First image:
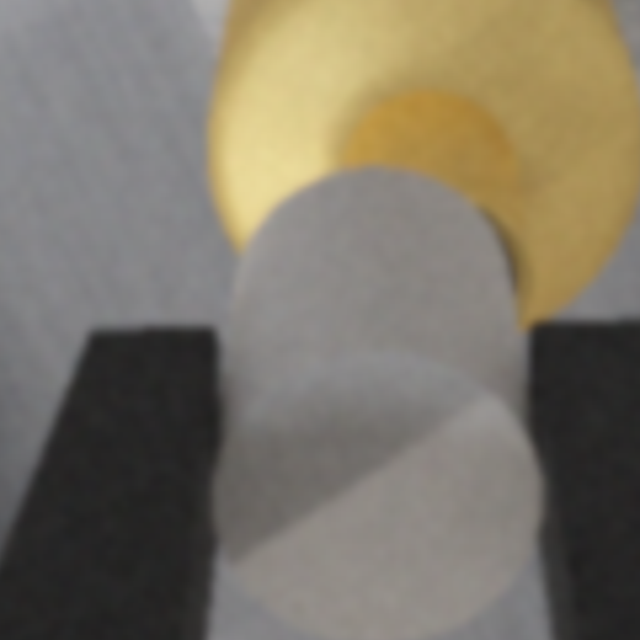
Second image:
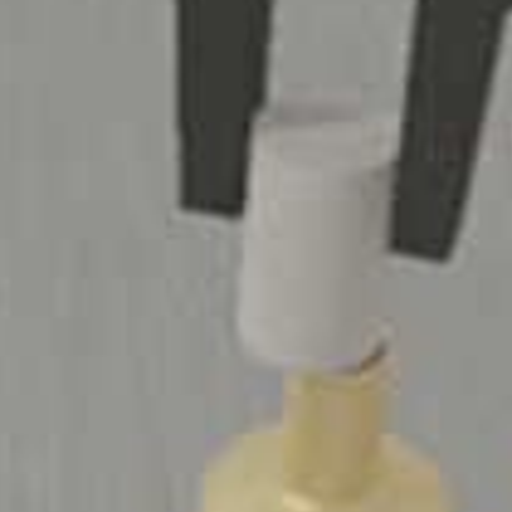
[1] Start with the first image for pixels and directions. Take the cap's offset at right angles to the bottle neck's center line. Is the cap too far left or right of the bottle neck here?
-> left
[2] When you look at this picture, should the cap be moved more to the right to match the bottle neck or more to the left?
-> right
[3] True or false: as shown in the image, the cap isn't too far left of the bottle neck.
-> False
